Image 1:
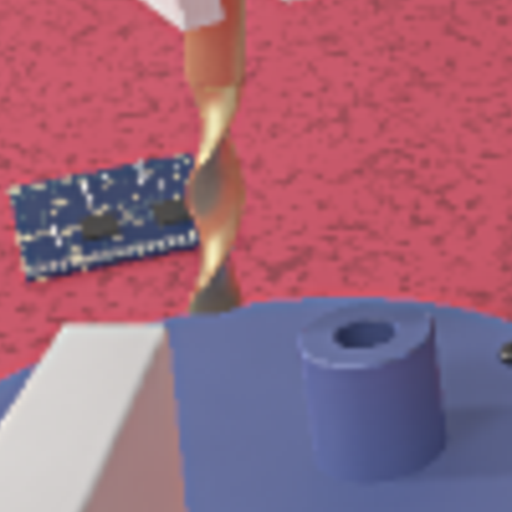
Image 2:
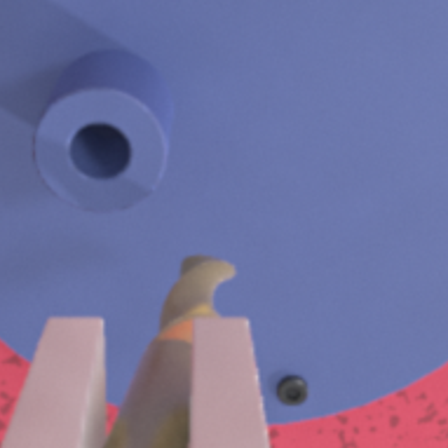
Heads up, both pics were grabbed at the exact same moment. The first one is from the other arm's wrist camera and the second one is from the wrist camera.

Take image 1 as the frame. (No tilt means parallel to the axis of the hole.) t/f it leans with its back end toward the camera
true

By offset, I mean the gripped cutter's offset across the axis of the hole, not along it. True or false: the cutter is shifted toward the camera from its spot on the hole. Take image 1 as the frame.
False

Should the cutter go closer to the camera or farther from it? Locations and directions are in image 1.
Closer

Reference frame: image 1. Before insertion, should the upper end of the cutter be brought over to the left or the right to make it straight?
left

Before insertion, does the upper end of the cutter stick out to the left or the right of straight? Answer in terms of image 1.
right
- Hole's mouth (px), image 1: [366, 332]
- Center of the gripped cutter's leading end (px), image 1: [215, 307]
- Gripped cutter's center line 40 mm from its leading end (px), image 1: [215, 79]
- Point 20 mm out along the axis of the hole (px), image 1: [350, 214]
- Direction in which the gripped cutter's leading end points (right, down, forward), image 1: [-0.10, 0.89, 0.44]
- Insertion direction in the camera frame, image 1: [0.06, 0.93, 0.36]
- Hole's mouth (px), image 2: [99, 152]
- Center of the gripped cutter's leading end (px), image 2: [208, 267]
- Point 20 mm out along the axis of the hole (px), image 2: [83, 206]
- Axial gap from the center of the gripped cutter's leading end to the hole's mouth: 2.5 mm
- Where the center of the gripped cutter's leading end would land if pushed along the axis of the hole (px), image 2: [208, 260]
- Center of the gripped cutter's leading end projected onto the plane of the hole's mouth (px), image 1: [217, 321]

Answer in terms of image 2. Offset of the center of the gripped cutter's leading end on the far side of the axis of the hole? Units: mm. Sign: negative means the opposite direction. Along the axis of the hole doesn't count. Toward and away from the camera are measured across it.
15.5

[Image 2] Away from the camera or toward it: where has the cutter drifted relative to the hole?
Away from it

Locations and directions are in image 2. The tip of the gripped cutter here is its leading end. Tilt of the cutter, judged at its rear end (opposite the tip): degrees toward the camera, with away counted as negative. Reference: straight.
8.5°
